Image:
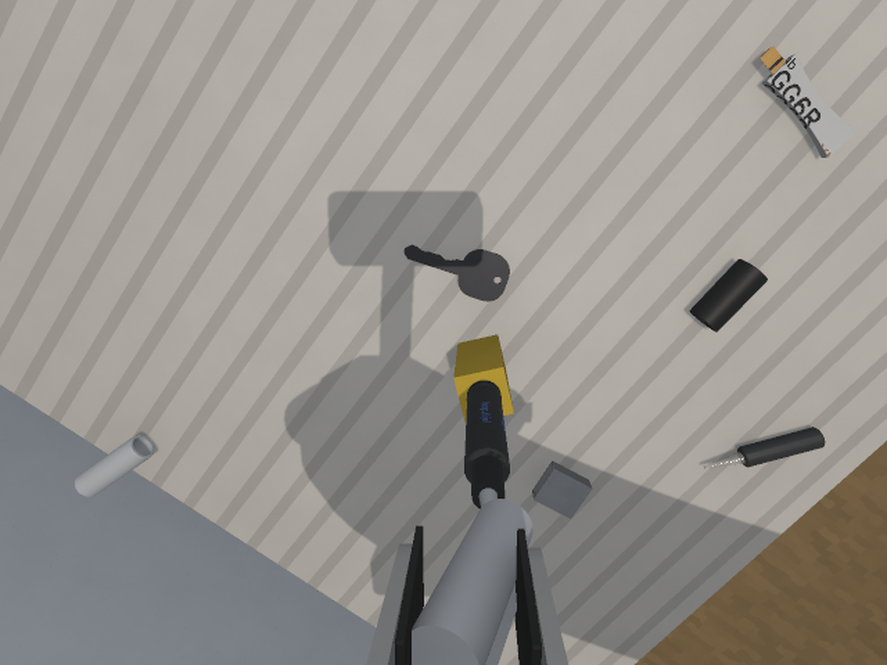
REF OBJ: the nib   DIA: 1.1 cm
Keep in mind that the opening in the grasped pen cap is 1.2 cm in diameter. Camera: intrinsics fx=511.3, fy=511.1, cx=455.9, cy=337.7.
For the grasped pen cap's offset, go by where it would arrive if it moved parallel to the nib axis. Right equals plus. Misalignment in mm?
4.2 mm

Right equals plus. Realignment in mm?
-4.2 mm

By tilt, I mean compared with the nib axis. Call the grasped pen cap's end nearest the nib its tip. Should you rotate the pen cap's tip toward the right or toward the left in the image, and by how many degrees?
Toward the left, 18.3°

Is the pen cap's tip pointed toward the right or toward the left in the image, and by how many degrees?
Toward the right, 18.3°

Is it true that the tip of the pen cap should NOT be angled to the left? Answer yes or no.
no

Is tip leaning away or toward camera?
away

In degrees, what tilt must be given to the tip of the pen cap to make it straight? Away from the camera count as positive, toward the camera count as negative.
-2.1°

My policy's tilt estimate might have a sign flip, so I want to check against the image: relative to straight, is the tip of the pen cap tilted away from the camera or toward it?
The tip is tilted away from the camera.
